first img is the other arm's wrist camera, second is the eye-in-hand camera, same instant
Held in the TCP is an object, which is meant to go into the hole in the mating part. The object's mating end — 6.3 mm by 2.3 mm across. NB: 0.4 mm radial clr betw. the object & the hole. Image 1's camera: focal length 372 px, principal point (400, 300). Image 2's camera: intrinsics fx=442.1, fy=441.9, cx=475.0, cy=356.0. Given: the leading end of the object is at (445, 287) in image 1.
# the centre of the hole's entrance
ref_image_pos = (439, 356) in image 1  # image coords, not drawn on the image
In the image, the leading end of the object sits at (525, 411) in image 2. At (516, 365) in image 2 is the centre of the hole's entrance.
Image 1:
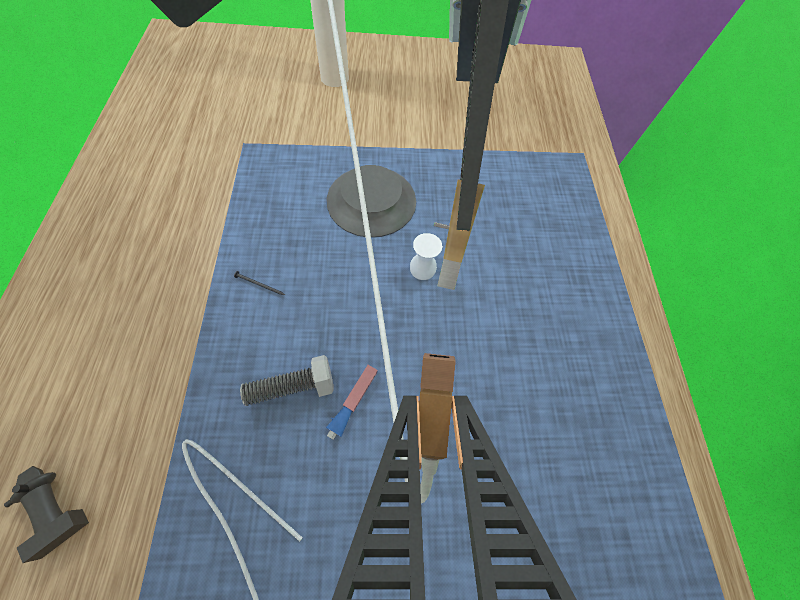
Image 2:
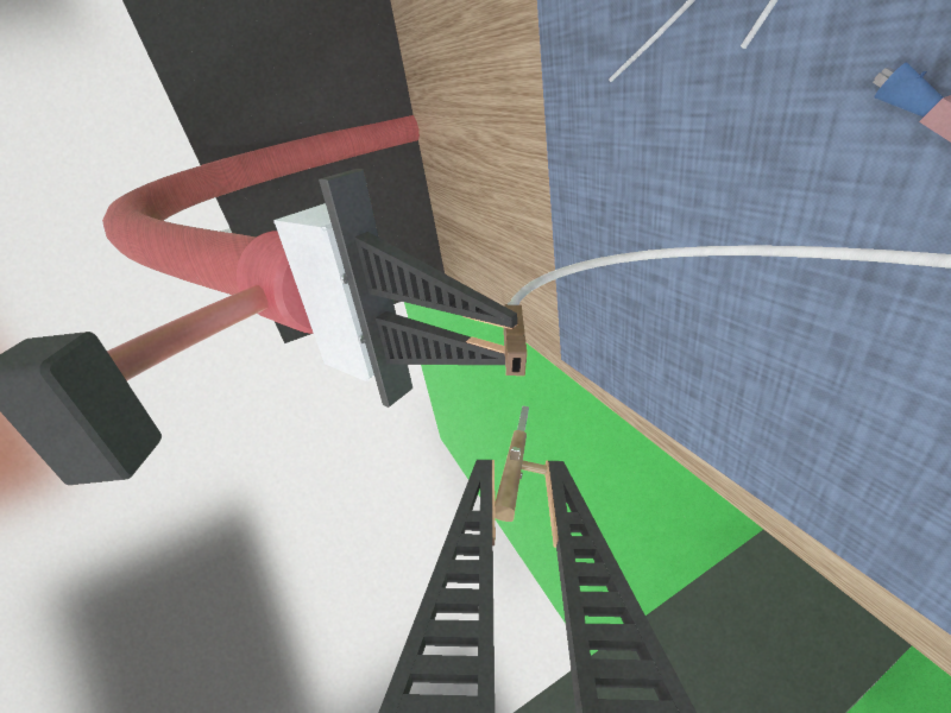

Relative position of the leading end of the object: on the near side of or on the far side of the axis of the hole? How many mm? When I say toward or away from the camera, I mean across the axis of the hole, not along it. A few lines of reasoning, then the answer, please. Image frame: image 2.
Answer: Image 2: tip at (525, 411), hole at (516, 365)
Image 1: tip at (445, 287), hole at (439, 356)
Let g be the gap along the axis, d the offset away from image 2's camera, and s the offset to the right in image 2
s ≈ 1.5 mm
In image 2 it looks 15.9 mm out along the axis: 0.63 g + 0.78 d - 0.01 s = 15.9
In image 1 it looks 24.7 mm out along the axis: 0.98 g + 0.03 d + 0.2 s = 24.7
Solving: g = 24.9 mm, d = 0.3 mm
Answer: far side, 0.3 mm
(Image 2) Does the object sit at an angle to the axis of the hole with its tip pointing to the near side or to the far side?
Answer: near side
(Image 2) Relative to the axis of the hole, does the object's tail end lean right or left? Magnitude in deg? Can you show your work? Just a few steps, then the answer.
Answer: Tip at (525, 411)
30 mm back along its center line: (508, 491)
If it were straight, that would be at (532, 486)
The difference has a component of 24.8 px left
At about 3.48 px/mm, that's 24.8 / 3.48 = 7.1 mm
Its tail end leans asin(7.1 / 30) = 14° that way, so its tip points right
Answer: left, 14°
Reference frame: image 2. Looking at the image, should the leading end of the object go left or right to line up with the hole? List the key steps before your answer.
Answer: Tip at (525, 411), hole at (516, 365)
Gap along the axis ≈ 24.9 mm
Pushed straight in, it lands at (520, 365)
Its miss has a component of 3.9 px right
Scale that way ≈ 2.63 px/mm
Offset = 3.9 / 2.63 = 1.5 mm
Answer: left
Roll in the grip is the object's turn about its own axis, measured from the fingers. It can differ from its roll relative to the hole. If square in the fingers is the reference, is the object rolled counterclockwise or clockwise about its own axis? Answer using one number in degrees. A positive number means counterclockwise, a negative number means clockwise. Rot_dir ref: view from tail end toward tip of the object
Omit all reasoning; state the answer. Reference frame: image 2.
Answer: 0
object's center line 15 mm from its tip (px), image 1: (455, 246)
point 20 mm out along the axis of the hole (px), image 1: (444, 301)
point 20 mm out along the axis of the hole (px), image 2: (519, 401)
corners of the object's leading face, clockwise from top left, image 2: (522, 405), (529, 406), (527, 417), (520, 416)
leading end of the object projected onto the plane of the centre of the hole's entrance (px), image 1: (439, 355)
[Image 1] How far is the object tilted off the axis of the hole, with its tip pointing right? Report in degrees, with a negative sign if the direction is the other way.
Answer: -8
